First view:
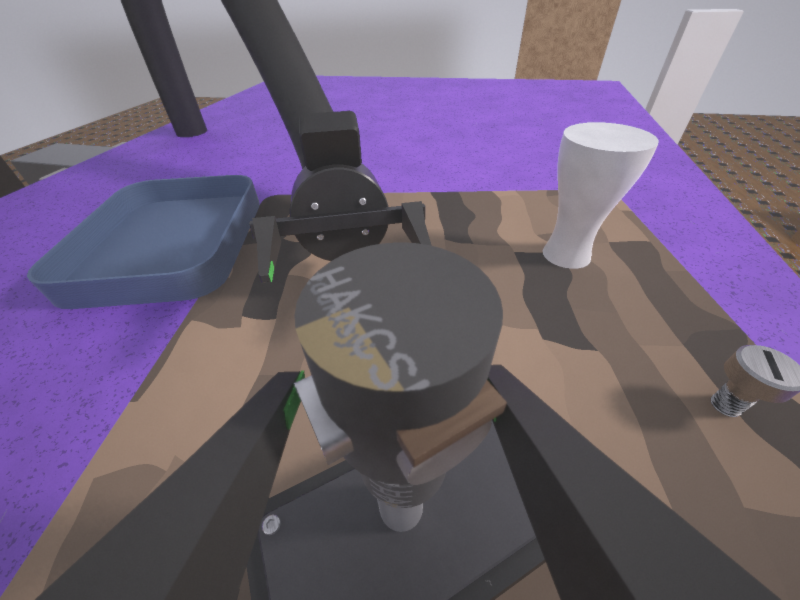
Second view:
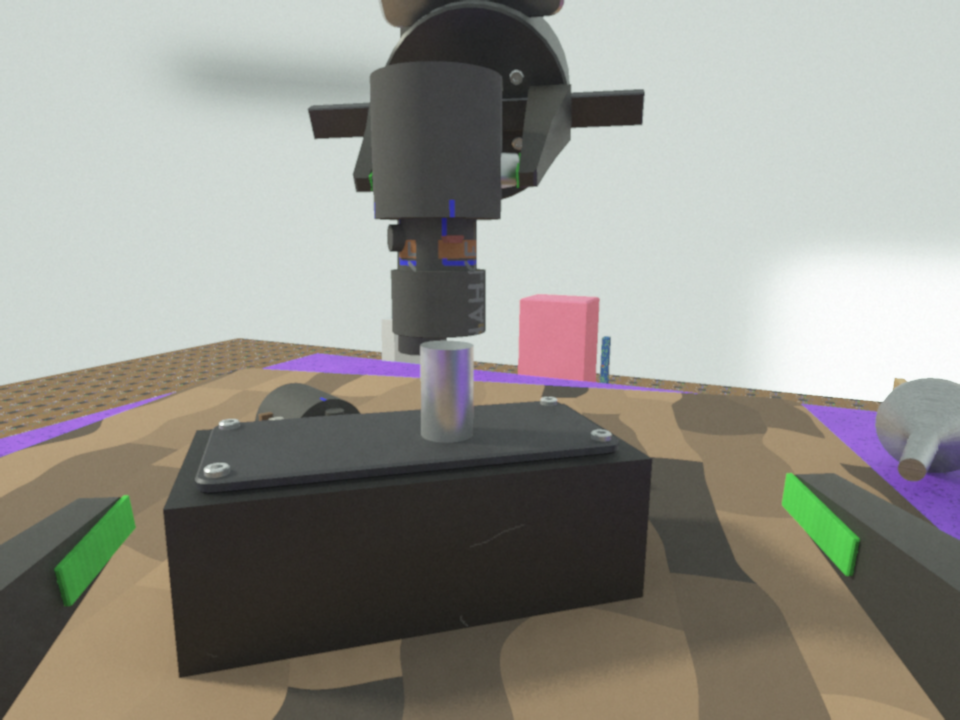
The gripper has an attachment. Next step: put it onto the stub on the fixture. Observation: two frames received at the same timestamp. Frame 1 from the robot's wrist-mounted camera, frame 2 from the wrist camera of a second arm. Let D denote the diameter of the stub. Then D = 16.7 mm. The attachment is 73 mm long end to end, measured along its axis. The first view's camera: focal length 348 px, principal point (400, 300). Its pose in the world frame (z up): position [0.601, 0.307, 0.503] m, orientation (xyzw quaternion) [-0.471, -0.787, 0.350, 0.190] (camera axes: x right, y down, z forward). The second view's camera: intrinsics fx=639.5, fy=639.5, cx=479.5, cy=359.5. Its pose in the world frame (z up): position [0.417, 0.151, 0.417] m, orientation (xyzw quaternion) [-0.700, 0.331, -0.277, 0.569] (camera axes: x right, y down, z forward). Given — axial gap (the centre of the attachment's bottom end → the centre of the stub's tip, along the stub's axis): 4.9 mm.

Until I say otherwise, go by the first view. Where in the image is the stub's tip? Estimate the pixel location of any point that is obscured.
(398, 478)

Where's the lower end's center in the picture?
(403, 459)

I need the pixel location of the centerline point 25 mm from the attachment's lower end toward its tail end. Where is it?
(402, 423)

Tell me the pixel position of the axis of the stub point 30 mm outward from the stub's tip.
(395, 436)

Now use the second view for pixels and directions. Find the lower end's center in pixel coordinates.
(439, 331)

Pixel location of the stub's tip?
(447, 345)

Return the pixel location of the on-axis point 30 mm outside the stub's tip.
(447, 248)

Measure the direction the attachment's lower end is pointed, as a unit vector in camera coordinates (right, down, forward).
[0.00, 0.98, 0.18]

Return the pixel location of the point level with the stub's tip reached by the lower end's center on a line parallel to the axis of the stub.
(439, 347)

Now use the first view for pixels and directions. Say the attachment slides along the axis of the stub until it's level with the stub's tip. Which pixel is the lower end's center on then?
(403, 465)

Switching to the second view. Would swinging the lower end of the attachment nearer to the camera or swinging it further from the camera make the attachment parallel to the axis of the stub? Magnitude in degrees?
1° further

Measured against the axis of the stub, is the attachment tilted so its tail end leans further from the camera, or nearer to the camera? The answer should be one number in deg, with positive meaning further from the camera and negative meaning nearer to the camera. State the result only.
1

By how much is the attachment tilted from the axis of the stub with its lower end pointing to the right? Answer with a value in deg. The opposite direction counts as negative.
1

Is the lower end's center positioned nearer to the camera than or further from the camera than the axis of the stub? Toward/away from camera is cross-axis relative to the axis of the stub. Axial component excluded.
Nearer

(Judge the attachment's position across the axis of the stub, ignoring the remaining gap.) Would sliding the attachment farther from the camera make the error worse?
No

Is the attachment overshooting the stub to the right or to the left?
left

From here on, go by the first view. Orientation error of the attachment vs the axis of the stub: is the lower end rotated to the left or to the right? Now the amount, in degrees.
1° left

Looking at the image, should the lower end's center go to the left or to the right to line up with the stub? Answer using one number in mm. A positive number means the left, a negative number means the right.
1.9

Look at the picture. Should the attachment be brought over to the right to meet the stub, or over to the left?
left
